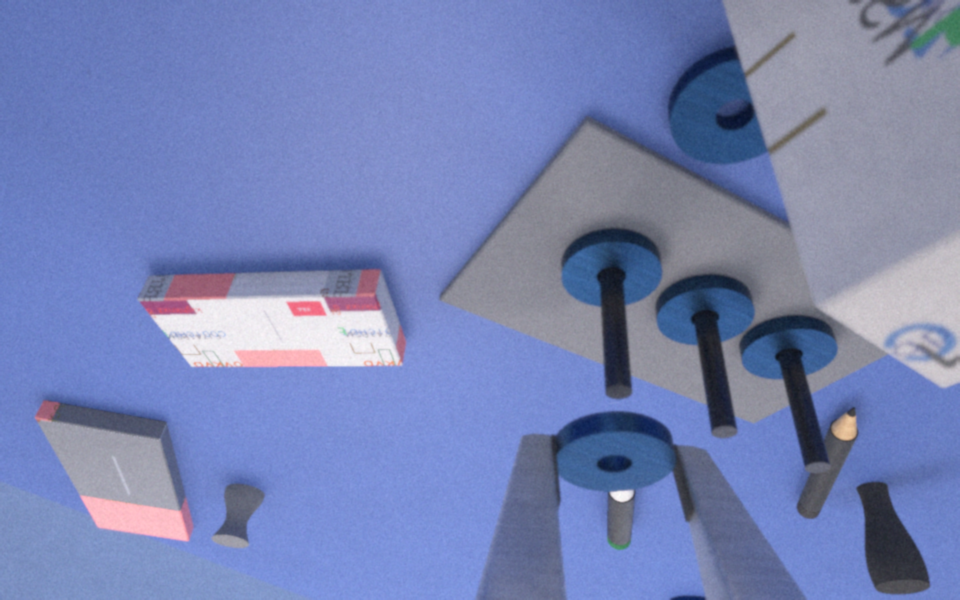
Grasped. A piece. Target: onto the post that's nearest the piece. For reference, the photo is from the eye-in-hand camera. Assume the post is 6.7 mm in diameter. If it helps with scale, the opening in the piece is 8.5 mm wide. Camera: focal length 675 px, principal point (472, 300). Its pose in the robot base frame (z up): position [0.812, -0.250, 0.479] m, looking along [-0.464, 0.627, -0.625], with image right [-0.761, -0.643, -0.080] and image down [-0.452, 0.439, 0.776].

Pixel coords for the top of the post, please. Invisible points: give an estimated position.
(618, 392)
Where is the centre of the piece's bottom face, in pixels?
(612, 442)
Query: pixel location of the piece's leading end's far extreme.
(614, 471)
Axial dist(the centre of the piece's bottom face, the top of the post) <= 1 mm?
no
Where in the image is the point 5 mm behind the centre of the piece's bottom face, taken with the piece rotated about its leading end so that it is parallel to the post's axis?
(613, 461)
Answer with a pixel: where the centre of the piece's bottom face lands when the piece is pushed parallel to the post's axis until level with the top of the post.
(609, 398)
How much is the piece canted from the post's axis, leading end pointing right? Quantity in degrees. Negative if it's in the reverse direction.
-2
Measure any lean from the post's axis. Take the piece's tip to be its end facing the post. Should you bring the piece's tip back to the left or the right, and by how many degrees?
The right, 2°
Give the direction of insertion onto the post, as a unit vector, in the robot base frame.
[0.00, 0.00, -1.00]
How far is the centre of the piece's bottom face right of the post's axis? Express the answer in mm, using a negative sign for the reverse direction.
-2
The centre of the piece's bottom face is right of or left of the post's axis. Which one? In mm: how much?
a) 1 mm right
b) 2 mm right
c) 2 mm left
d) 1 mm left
c
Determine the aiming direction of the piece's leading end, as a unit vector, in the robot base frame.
[-0.02, 0.07, -1.00]
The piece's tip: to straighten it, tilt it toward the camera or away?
Toward, by 3°.
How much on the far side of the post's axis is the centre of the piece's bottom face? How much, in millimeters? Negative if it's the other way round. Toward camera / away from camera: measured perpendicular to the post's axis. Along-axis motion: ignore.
3
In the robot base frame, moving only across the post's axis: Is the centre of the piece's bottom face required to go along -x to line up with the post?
no
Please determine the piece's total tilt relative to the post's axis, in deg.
4°
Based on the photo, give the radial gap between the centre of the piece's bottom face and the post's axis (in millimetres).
4 mm
